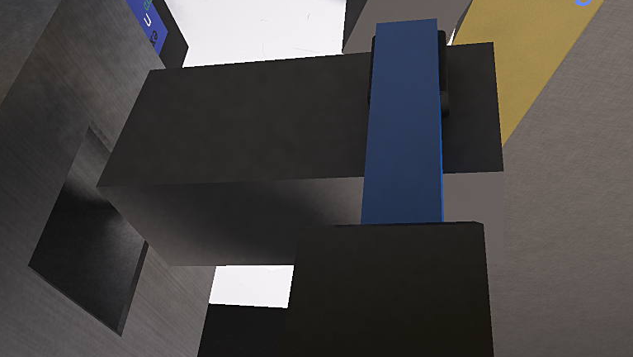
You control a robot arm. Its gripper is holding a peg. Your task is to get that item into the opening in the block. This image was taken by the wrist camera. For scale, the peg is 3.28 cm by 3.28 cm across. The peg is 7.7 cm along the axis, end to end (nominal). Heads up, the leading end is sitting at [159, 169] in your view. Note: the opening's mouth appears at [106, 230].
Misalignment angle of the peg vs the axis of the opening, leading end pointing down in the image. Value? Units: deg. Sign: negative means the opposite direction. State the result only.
-1
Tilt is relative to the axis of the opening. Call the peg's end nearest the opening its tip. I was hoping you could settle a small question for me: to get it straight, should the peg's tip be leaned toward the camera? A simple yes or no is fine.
Yes
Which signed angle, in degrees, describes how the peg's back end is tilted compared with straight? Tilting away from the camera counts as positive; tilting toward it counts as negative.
-3°
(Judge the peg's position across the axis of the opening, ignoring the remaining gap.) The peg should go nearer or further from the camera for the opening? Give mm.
Nearer, 5 mm.
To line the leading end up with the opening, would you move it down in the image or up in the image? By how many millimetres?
13 mm down
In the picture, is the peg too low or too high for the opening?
It's too high in the picture.
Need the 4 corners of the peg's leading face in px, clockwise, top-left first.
[150, 69], [205, 157], [169, 266], [95, 187]
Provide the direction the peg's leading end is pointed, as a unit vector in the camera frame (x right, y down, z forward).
[-0.98, 0.05, 0.20]
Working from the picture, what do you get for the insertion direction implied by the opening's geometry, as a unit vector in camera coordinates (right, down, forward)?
[-0.99, 0.07, 0.14]
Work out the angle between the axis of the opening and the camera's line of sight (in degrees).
57
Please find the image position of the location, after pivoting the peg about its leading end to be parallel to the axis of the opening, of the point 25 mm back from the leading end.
[262, 162]
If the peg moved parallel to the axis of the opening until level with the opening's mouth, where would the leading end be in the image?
[118, 172]
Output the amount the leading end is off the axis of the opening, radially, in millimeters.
14
